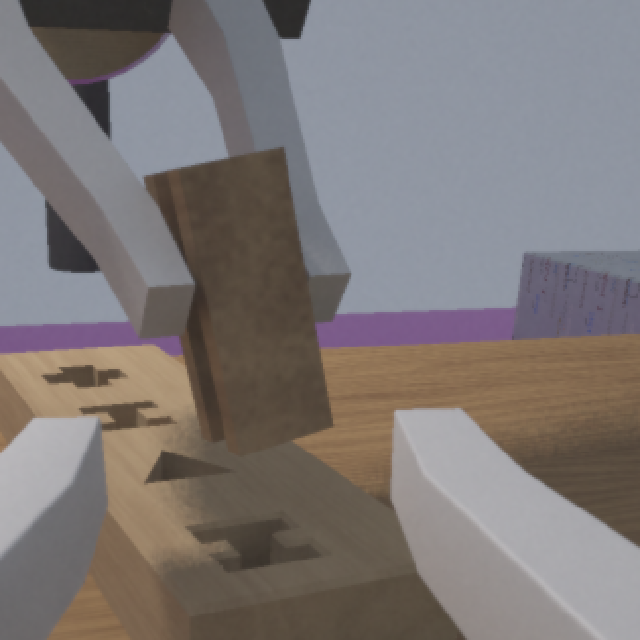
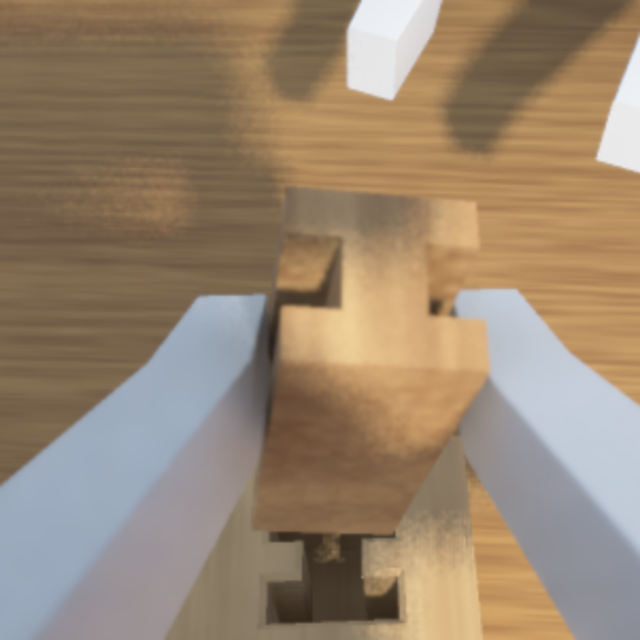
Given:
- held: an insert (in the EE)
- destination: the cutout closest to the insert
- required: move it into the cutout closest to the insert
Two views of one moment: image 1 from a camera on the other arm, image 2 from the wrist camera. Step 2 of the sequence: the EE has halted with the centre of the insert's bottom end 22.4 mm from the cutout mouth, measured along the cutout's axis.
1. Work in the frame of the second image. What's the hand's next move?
Swing the insert's top 10° left and 9° away from the camera, pivoting on its tip. Shift the insert 0.6 mm left and 2.7 mm toward the camera. Then push it straight in.
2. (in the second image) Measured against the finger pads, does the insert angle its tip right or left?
Left
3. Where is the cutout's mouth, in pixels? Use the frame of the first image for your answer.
(256,540)
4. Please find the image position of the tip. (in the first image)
(266,432)
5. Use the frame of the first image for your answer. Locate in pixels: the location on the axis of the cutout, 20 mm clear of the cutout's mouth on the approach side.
(260,440)
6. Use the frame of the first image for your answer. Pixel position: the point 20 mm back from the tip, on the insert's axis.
(243,322)
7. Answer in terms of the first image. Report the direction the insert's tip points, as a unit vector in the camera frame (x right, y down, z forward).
[0.19, 0.93, 0.33]
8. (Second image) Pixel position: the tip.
(322,466)
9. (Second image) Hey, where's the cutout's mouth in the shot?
(332,556)
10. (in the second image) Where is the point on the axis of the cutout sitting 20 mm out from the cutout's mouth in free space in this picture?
(322,494)
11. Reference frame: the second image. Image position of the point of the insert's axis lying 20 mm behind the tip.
(343,402)
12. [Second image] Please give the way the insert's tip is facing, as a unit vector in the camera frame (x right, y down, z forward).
[-0.17, 0.45, 0.87]
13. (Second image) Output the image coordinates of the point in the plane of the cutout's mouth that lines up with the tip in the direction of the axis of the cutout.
(333,539)
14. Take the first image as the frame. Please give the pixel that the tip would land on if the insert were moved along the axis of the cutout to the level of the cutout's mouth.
(261,546)
